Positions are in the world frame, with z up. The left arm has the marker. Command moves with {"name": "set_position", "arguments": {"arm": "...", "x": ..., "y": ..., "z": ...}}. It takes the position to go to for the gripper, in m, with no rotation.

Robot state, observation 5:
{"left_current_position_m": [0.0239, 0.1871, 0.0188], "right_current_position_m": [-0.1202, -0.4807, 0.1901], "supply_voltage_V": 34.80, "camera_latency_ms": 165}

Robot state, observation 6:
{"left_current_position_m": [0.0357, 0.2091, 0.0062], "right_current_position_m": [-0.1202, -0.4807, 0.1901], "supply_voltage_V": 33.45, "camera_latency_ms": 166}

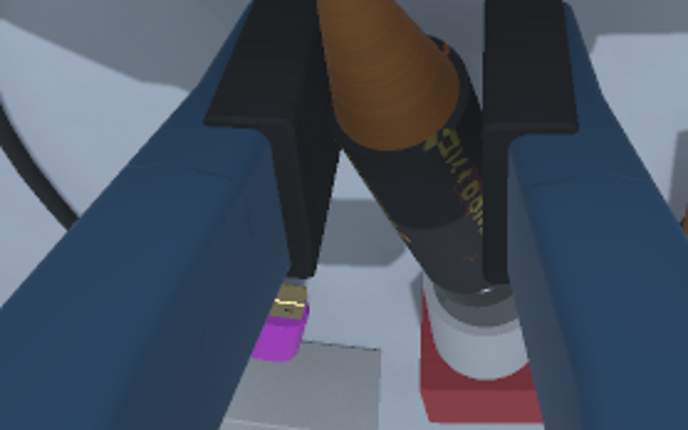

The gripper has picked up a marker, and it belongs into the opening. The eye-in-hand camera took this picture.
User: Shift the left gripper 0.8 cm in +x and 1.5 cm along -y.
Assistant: {"name": "set_position", "arguments": {"arm": "left", "x": 0.0437, "y": 0.1941, "z": 0.0062}}
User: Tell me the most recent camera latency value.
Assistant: 166 ms
